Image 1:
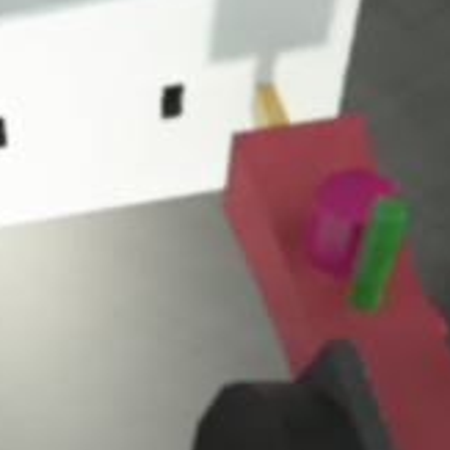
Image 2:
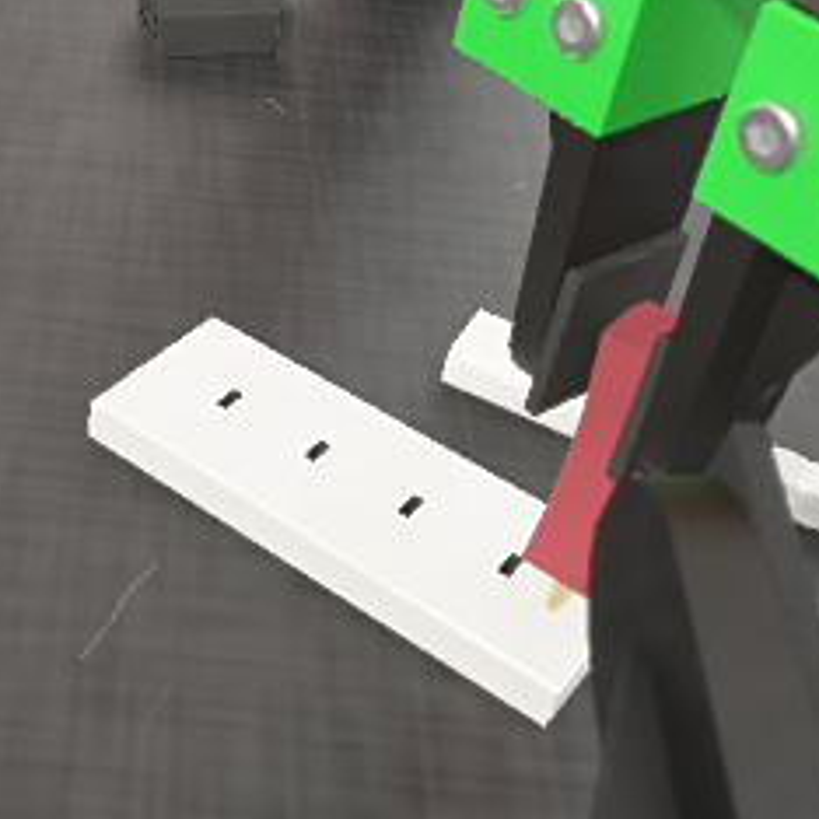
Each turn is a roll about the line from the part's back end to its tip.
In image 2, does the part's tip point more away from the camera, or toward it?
Away

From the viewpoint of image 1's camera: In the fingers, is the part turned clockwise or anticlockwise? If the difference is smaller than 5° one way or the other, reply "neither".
Anticlockwise

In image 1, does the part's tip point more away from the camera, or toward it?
Away
